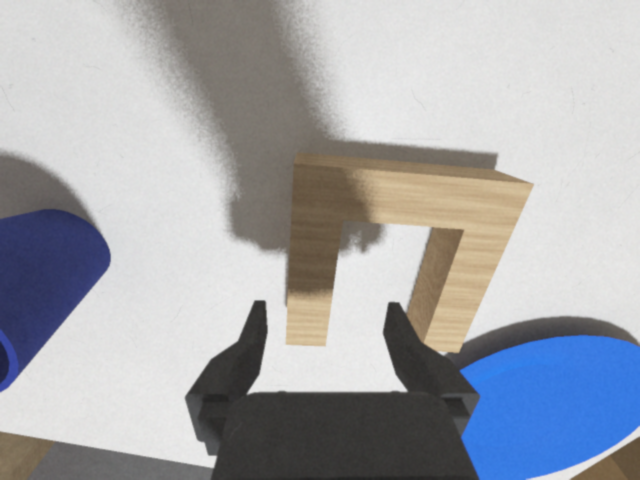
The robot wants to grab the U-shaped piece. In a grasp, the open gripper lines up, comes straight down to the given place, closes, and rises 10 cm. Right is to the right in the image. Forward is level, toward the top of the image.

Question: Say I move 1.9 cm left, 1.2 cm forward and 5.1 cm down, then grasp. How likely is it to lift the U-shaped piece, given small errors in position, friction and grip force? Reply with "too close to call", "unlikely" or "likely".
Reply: likely

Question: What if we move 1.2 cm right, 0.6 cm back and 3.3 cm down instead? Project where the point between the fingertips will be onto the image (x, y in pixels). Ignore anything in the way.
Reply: [342, 287]

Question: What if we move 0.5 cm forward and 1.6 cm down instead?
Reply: [325, 291]

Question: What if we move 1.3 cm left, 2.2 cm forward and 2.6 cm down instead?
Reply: [301, 255]

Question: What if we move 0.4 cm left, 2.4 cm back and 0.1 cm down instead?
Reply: [319, 349]

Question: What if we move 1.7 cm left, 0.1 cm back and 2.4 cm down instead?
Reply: [296, 291]

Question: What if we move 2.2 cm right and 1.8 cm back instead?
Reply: [366, 342]

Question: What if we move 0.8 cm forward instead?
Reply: [326, 306]
